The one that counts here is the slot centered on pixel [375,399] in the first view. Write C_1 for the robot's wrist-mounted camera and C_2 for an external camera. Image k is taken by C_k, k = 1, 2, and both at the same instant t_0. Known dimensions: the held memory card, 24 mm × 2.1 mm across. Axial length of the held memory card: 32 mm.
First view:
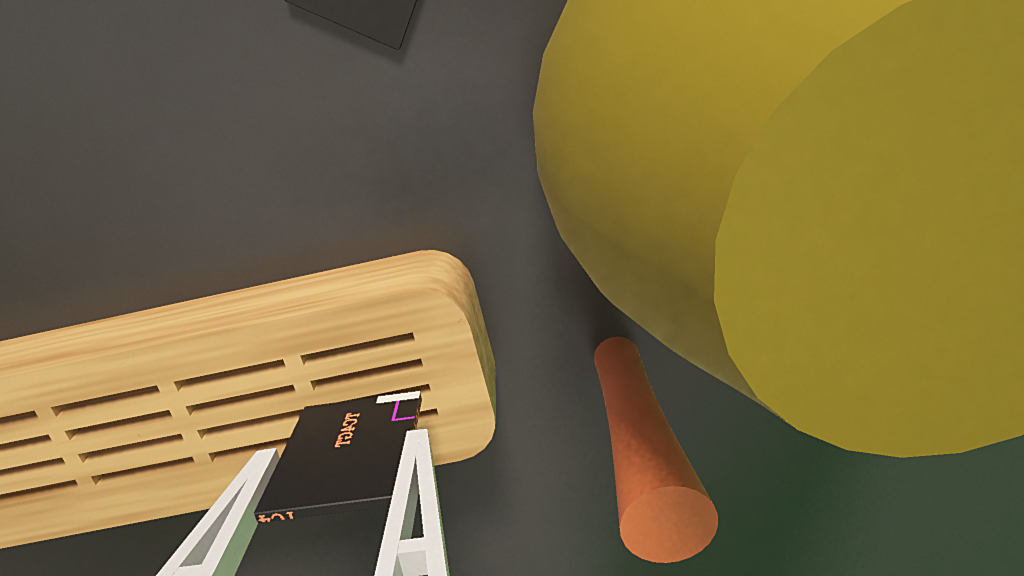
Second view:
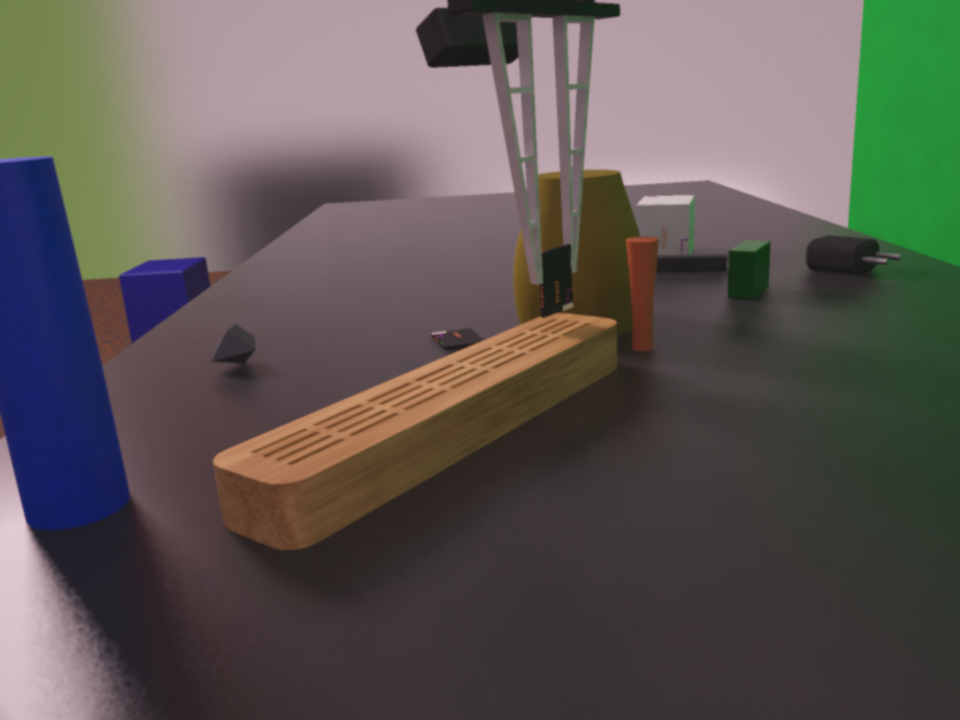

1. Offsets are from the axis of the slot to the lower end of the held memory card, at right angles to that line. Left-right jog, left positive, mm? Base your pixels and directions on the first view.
-2.2 mm

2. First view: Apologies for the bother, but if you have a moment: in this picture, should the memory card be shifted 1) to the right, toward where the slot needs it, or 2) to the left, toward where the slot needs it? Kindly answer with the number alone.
1

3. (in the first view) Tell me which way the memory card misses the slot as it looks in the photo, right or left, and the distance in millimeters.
Left, 2.2 millimeters

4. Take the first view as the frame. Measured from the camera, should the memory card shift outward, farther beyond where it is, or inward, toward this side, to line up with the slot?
Outward

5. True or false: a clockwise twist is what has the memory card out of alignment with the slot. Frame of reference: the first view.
True

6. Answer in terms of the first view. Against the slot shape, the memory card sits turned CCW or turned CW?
CW

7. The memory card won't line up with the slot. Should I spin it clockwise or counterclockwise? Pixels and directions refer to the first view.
Spin it 4° counterclockwise.
